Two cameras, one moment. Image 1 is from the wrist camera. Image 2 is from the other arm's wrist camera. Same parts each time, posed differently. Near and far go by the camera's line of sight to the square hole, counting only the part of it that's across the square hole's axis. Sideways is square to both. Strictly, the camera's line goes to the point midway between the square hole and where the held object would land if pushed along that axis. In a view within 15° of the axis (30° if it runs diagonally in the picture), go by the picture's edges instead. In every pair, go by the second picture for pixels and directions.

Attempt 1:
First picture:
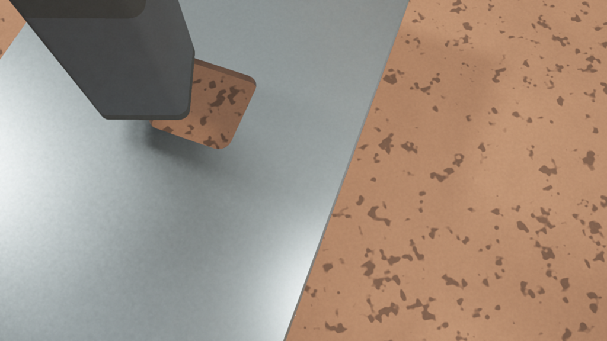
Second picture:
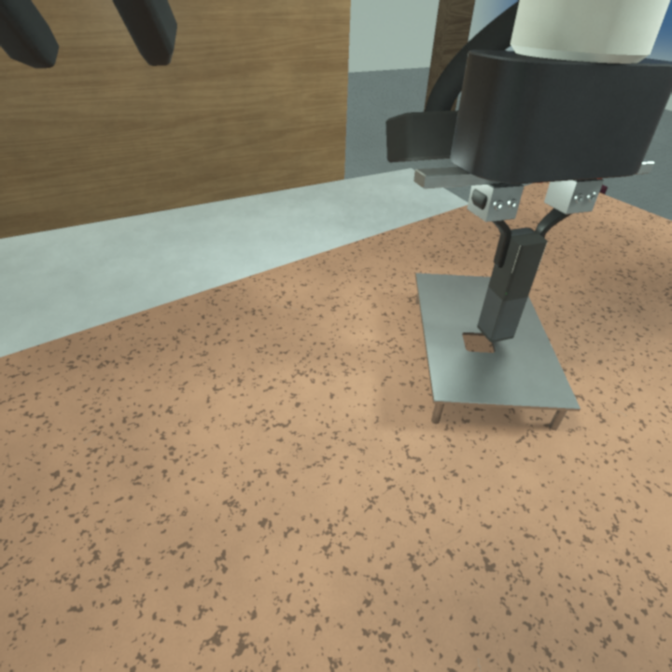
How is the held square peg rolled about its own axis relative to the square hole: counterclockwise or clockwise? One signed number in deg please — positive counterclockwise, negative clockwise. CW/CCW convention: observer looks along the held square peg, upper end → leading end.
20
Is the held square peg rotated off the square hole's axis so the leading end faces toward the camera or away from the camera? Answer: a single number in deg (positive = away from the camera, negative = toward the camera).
0
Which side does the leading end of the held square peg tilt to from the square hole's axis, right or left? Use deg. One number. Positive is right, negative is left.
1
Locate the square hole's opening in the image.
[478, 342]
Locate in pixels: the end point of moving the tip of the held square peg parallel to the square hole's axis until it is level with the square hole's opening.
[492, 340]

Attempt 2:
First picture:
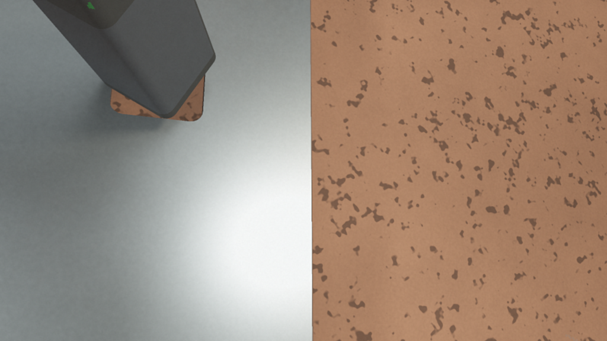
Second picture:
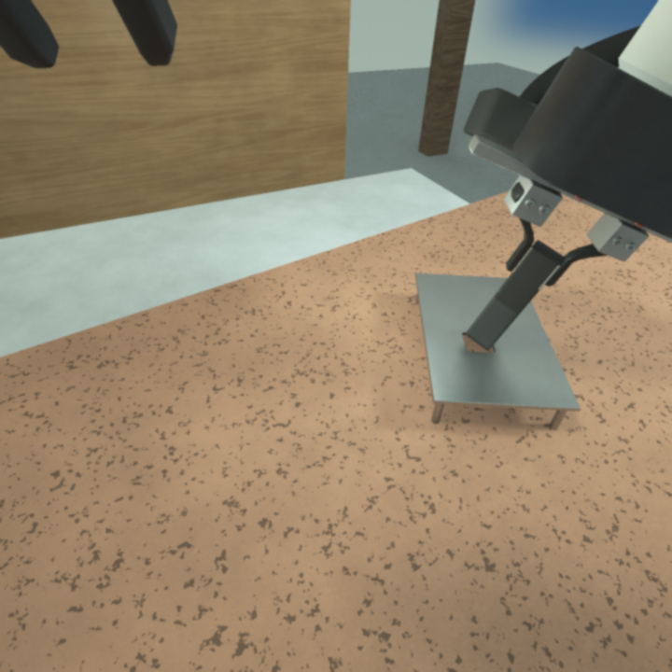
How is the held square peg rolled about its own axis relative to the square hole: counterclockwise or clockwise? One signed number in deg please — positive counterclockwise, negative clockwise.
-31
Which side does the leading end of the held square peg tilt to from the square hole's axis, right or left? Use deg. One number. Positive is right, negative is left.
-18
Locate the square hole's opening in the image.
[478, 342]
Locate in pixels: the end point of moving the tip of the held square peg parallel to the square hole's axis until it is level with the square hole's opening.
[478, 342]

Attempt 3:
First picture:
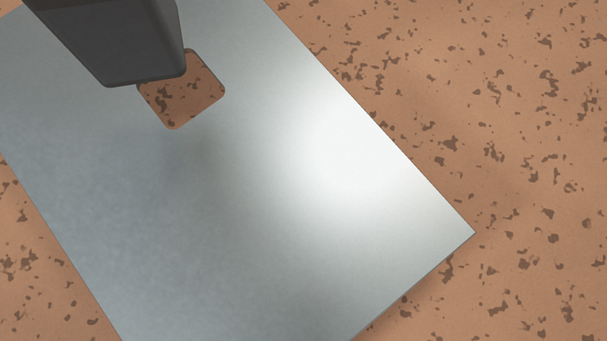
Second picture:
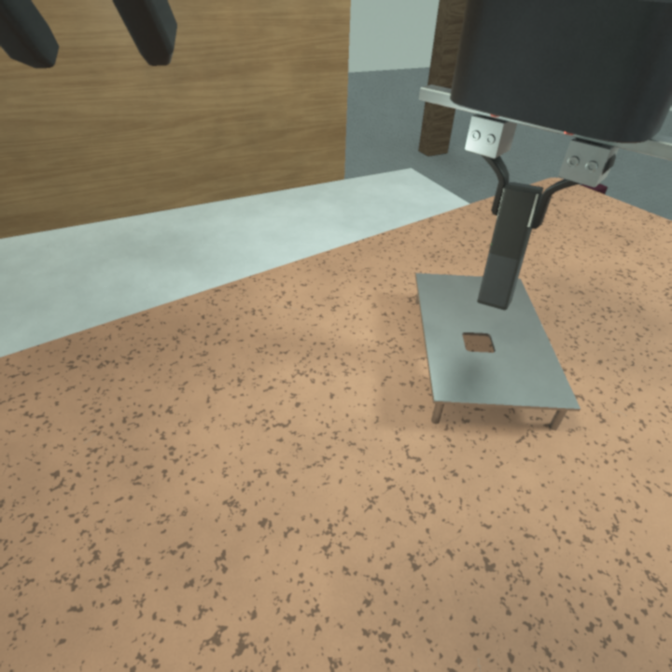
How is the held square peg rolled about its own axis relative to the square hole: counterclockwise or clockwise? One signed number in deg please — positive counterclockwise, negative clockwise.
-28
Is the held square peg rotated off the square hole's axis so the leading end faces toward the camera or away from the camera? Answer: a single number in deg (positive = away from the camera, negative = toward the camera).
-8
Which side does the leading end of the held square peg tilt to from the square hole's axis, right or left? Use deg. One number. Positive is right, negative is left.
2
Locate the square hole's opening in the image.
[478, 342]
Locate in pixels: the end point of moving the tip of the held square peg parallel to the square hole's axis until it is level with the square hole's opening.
[482, 338]

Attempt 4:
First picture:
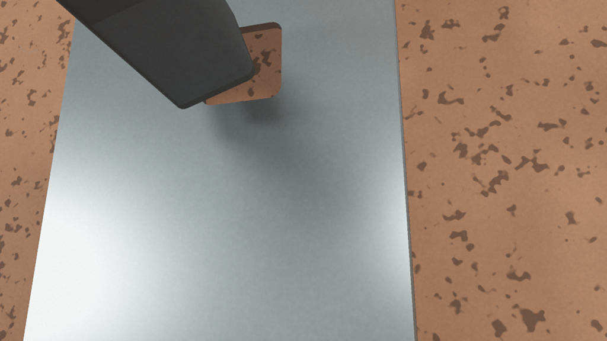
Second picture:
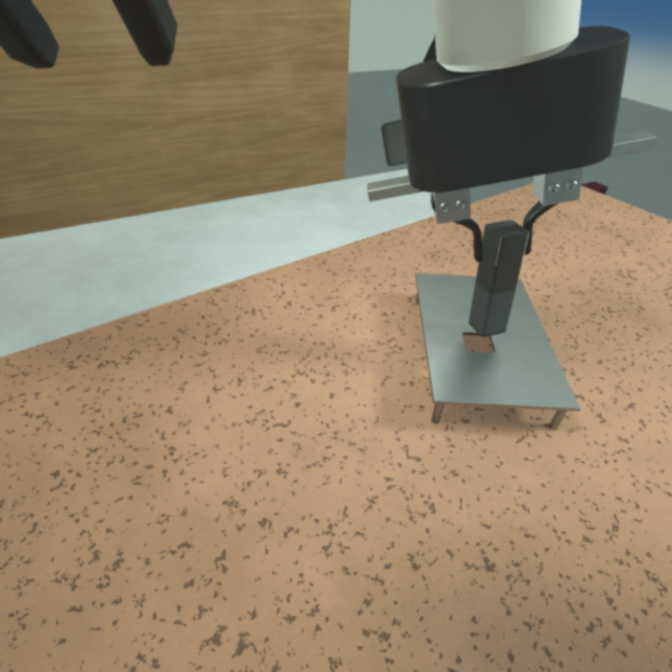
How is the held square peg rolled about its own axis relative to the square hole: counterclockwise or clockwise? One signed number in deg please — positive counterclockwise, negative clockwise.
21
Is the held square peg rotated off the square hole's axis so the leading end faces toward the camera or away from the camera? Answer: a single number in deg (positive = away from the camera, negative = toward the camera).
-1
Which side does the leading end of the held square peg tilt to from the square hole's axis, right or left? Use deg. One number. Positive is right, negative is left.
5
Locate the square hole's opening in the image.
[478, 342]
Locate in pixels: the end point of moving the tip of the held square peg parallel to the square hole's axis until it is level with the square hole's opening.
[483, 338]

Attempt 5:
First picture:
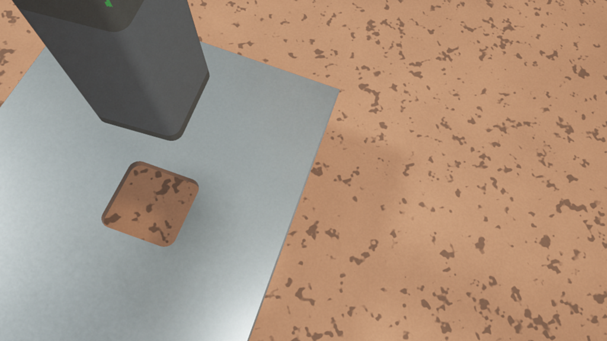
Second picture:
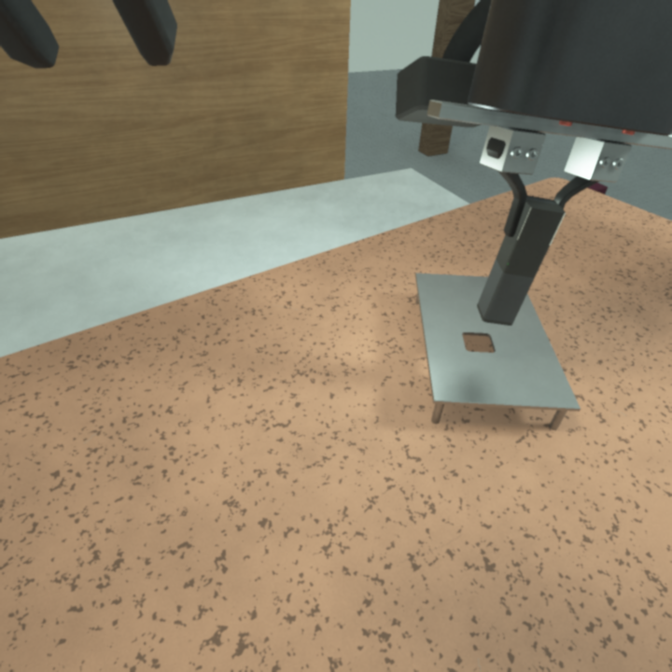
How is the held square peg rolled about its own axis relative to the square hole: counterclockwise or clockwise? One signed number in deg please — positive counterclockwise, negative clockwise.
1
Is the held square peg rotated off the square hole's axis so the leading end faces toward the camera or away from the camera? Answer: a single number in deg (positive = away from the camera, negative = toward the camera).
-5
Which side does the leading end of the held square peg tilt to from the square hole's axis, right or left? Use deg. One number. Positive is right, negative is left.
-5
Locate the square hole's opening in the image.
[478, 342]
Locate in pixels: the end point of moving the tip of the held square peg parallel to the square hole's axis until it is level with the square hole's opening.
[481, 354]
